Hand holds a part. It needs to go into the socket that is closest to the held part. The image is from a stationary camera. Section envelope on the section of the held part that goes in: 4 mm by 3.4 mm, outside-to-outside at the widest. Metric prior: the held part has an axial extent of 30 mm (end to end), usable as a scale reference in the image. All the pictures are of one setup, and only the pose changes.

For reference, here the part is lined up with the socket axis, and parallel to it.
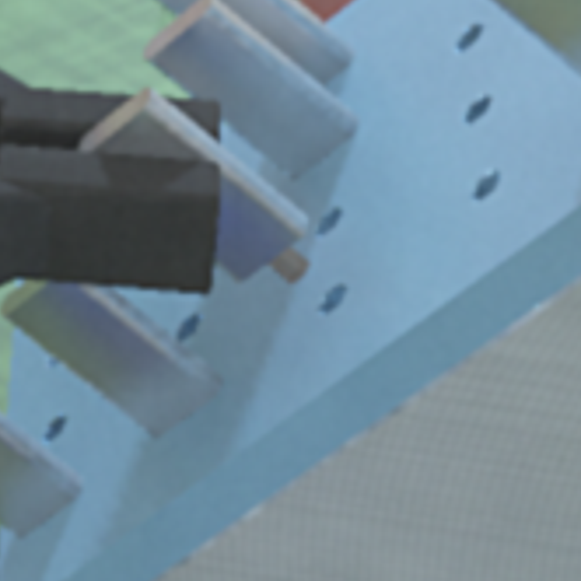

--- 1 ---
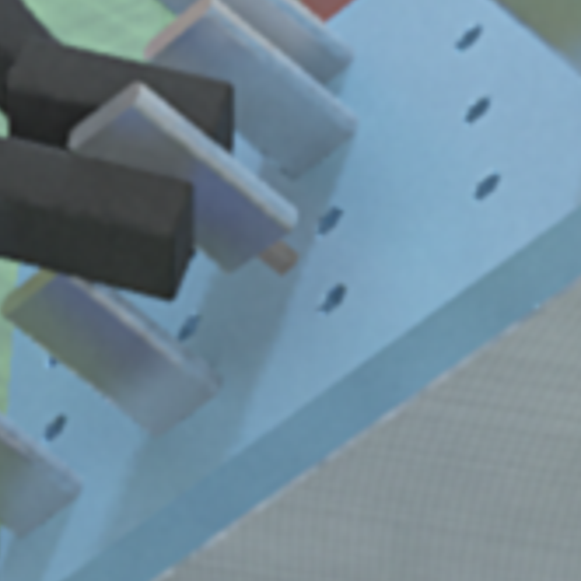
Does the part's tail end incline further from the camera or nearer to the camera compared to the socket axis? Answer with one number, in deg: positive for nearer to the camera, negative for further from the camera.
+1

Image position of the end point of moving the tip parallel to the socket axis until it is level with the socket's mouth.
(327, 296)

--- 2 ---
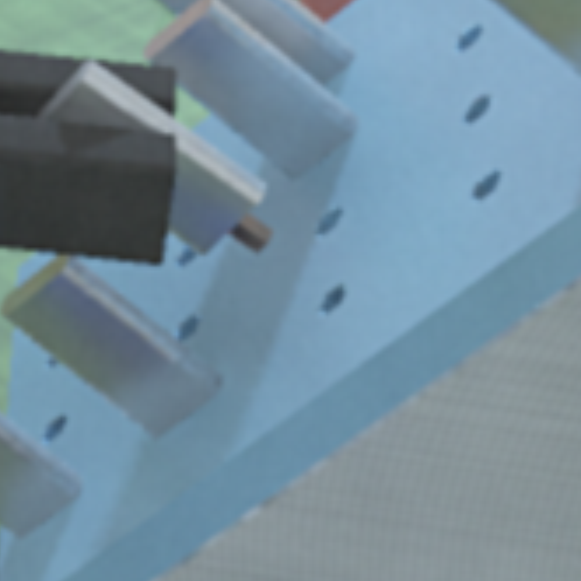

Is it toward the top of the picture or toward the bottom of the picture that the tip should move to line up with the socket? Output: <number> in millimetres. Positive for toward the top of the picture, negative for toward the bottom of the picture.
-0.2

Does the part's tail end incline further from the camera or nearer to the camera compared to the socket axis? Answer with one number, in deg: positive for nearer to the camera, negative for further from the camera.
-8

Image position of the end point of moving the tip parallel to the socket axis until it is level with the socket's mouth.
(333, 298)

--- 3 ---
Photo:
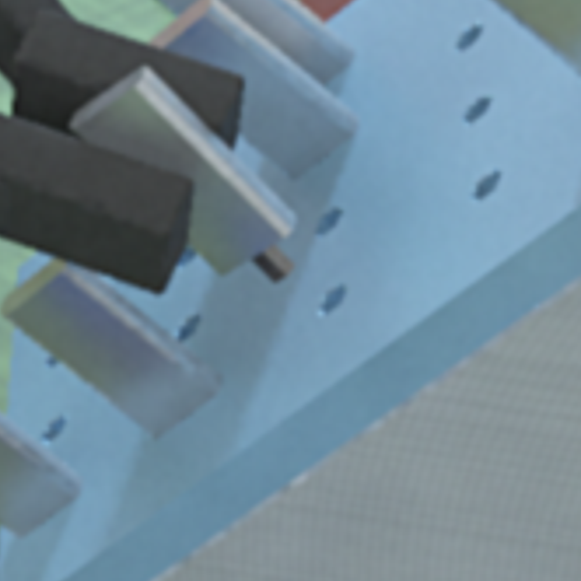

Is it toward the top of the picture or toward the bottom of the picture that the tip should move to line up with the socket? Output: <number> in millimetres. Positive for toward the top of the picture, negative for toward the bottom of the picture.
+1.2

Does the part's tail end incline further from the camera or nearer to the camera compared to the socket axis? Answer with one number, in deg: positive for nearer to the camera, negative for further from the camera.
-5

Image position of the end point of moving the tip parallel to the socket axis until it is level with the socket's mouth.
(338, 317)

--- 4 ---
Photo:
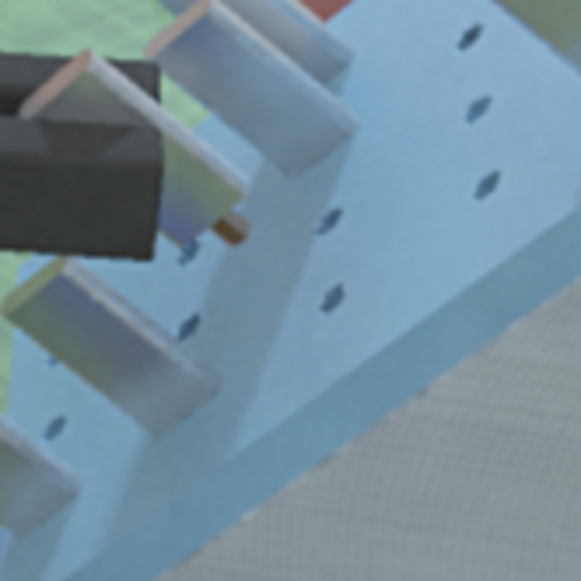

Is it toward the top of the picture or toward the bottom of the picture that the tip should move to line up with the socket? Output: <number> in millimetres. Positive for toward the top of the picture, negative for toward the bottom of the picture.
+1.1

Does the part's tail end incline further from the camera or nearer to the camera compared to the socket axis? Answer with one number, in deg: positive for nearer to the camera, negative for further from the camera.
+2

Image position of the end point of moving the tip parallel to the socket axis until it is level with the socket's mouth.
(338, 315)
